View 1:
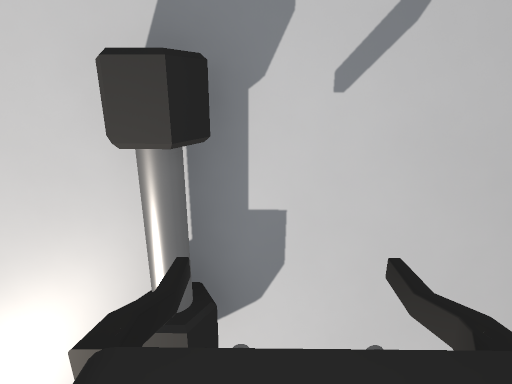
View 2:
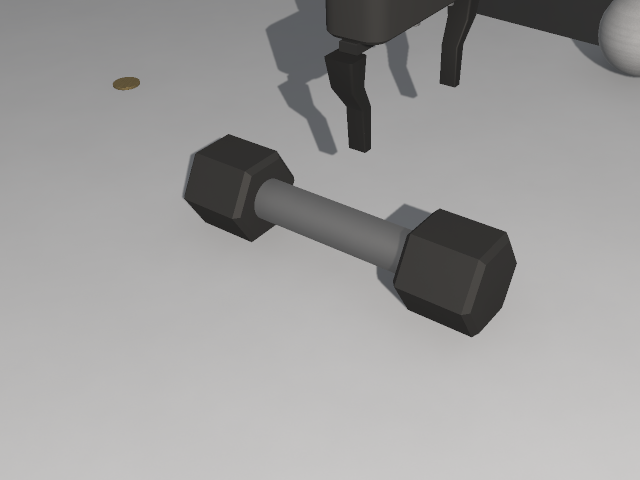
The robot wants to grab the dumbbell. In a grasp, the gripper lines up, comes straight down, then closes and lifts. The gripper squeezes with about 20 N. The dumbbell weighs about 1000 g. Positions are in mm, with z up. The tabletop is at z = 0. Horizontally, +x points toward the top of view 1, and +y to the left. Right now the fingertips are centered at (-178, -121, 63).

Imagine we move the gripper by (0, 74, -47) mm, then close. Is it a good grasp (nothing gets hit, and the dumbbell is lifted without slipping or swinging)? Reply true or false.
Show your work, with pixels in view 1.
Open fingertips: (83, 223) and (231, 223)
Their height above the table: 16 mm
Way in: clear.
The fingers overlap it by 20 mm from their tips.
Width at the pads: 23 mm
Once gripped, the pads press on it head-on.
Weight: about 1000 g
Center of mass: (166, 228), 0 mm horizontally from the middle of where it's gripped
The pads can hold that.
Answer: true
